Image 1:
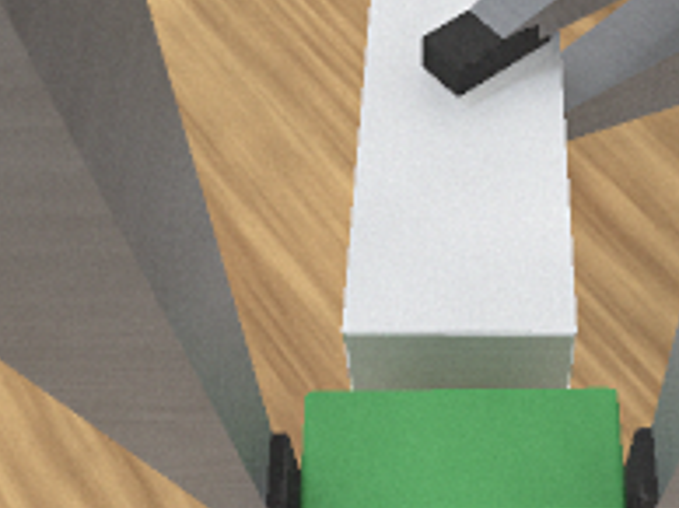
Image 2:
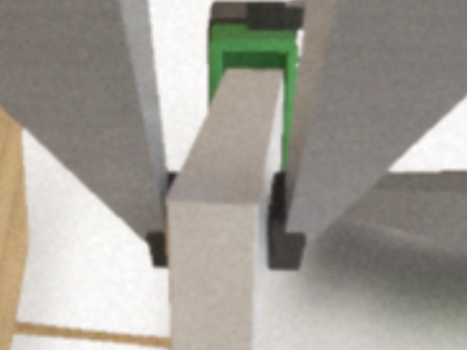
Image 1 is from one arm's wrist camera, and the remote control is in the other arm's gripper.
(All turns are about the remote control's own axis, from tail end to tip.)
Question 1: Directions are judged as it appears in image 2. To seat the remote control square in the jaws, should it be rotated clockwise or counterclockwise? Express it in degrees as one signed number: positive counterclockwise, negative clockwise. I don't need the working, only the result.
0.1
